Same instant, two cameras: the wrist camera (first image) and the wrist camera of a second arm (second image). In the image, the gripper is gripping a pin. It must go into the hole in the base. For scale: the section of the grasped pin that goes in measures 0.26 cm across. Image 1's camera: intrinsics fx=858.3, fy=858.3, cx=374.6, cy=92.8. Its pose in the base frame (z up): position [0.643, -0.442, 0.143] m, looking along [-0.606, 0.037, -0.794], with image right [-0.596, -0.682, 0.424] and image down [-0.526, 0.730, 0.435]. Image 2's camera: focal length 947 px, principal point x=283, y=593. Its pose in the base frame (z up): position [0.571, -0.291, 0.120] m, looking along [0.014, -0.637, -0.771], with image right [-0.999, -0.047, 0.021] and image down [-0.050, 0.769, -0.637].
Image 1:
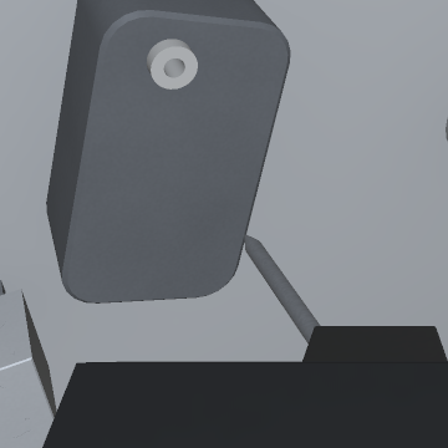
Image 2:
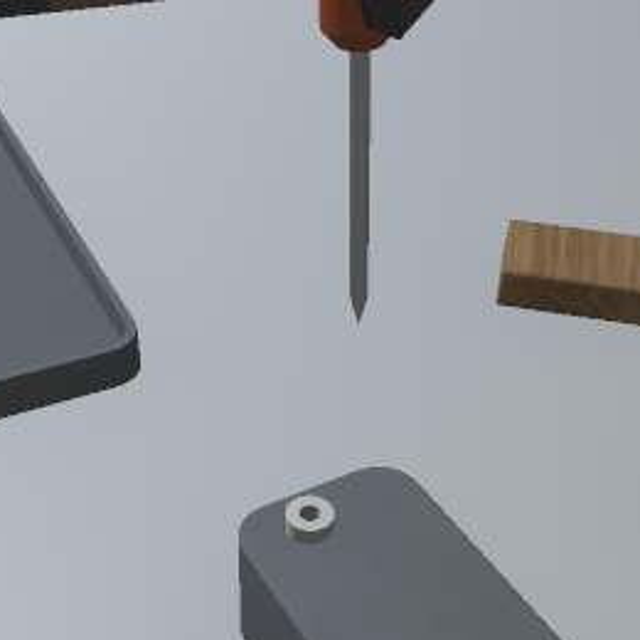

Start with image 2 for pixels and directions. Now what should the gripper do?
Swing the pin's rear end 5° to the right and 6° nearer to the camera, pivoting on its tip. Shift the pin 5.5 mm to the left and 5.4 mm further from the camera. Then guide it straight in.
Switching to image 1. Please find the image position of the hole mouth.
x=174, y=68
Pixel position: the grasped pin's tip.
x=245, y=235
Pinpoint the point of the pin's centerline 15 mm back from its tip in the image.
x=279, y=284
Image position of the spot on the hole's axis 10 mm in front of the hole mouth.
x=187, y=90
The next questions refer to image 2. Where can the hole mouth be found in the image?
x=309, y=513
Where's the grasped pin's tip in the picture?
x=358, y=321
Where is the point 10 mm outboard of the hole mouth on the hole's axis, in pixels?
x=312, y=473
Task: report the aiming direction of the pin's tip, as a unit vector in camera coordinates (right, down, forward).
[0.05, 0.71, 0.70]
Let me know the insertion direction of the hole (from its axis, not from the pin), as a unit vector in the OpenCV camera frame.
[-0.02, 0.64, 0.77]
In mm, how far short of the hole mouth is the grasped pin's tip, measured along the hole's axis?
45.1 mm
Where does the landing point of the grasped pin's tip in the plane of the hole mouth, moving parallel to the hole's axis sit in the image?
x=338, y=536
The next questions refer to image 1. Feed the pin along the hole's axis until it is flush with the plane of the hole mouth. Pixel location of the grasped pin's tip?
x=174, y=103
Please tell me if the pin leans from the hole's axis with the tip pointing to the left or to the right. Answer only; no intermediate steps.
left
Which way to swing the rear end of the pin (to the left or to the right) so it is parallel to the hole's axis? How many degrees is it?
4° left
